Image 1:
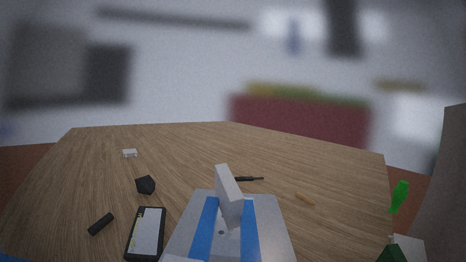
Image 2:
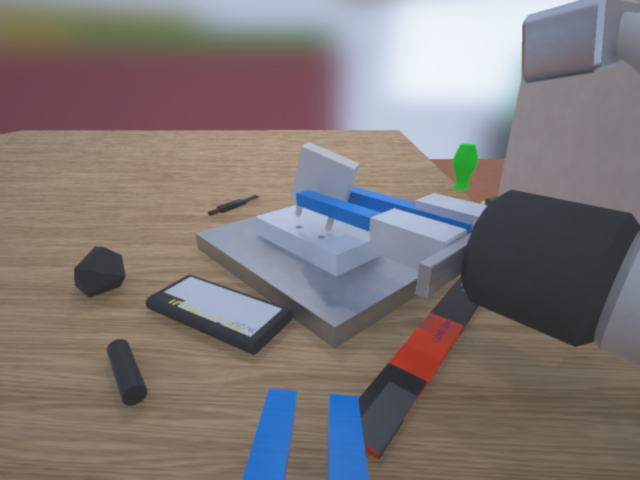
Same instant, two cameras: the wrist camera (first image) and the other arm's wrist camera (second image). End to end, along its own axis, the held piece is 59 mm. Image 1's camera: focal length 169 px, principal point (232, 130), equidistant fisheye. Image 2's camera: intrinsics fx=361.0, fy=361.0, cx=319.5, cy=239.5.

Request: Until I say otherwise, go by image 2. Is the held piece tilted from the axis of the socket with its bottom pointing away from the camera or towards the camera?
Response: Away
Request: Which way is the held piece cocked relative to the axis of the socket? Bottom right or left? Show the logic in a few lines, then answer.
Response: Bottom at (312, 222)
50 mm back along its center line: (327, 166)
If it were straight, that would be at (311, 158)
The difference has a component of 15.5 px right
At about 1.4 px/mm, that's 15.5 / 1.4 = 11.1 mm
Its back end leans asin(11.1 / 50) = 13° that way, so its bottom points left
So: Left
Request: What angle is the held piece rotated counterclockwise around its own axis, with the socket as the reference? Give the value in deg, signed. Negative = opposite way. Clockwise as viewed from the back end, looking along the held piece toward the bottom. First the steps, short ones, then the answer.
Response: Across its bottom, its midline runs from (294, 213) to (330, 230)
Matched to the socket, that would run from (300, 210) to (325, 234)
So it's rolled about 24° counterclockwise
So: +24
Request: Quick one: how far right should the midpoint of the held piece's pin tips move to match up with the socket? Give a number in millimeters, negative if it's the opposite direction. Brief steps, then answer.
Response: Bottom at (312, 222), socket at (309, 231)
Gap along the axis ≈ 7.6 mm
Pushed straight in, it lands at (312, 230)
Its miss has a component of 3.0 px right
Scale that way ≈ 1.26 px/mm
Offset = 3.0 / 1.26 = 2.4 mm
So: -2.4
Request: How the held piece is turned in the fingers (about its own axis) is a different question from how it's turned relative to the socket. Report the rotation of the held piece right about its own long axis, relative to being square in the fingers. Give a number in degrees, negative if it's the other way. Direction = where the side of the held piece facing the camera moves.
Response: +23
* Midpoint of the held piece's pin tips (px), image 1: (226, 218)
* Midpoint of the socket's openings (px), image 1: (222, 223)
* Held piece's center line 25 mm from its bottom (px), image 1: (226, 205)
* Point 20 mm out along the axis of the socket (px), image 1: (223, 209)
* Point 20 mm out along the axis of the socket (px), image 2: (309, 208)
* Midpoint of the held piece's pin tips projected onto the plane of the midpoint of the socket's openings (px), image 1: (225, 224)
